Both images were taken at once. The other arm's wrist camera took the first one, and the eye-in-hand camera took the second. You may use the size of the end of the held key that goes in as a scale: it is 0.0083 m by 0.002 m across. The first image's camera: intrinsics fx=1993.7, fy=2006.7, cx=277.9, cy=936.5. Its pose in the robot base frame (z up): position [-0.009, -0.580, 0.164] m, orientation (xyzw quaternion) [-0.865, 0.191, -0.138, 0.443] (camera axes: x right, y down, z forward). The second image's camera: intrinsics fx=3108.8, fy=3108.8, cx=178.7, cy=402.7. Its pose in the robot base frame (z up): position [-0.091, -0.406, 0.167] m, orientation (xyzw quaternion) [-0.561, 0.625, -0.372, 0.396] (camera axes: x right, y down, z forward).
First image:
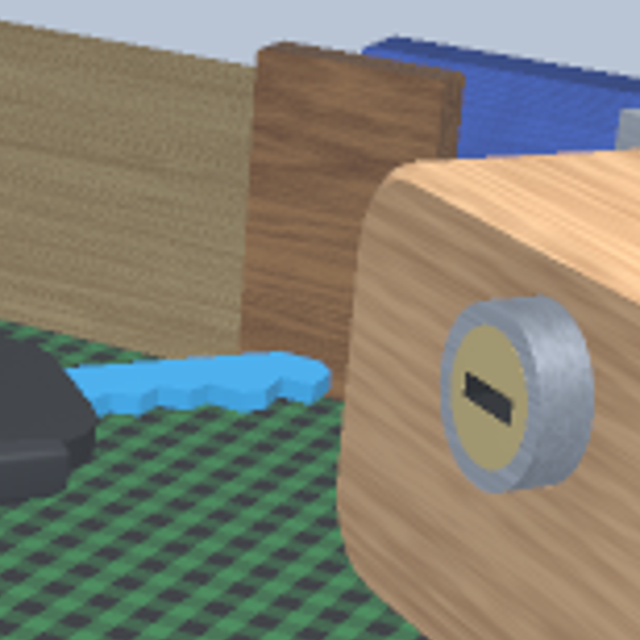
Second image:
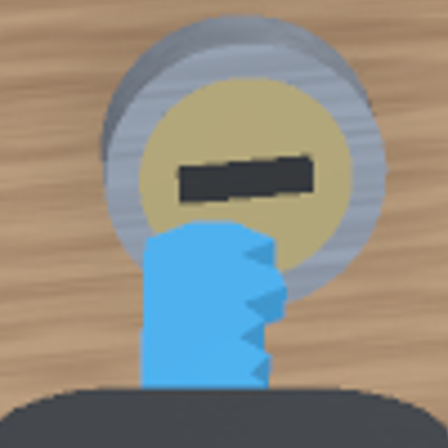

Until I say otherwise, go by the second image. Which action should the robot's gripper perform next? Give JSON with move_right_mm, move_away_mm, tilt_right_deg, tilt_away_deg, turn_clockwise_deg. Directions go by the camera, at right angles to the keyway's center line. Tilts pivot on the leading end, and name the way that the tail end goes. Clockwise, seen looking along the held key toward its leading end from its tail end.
{"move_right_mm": 2.8, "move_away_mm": 3.3, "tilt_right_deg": 3, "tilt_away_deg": 0, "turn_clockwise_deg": -4}
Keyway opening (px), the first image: (488, 398)
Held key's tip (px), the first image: (324, 376)
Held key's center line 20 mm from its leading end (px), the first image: (134, 392)
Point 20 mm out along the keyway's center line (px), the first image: (314, 418)
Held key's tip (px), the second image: (213, 237)
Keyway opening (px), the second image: (245, 179)
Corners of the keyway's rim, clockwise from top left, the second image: (177, 166), (312, 154), (314, 192), (180, 204)
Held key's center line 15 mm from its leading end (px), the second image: (215, 332)
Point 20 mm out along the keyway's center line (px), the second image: (271, 291)
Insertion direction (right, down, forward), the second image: [-0.06, -0.41, 0.91]
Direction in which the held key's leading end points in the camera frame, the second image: [0.00, -0.41, 0.91]
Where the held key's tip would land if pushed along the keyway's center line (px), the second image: (195, 143)
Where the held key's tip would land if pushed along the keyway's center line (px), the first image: (475, 360)

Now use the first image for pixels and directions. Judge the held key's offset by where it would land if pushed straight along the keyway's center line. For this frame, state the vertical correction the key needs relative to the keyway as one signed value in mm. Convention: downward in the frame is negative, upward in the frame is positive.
-4 mm

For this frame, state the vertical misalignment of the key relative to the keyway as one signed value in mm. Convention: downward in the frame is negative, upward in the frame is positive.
+4 mm
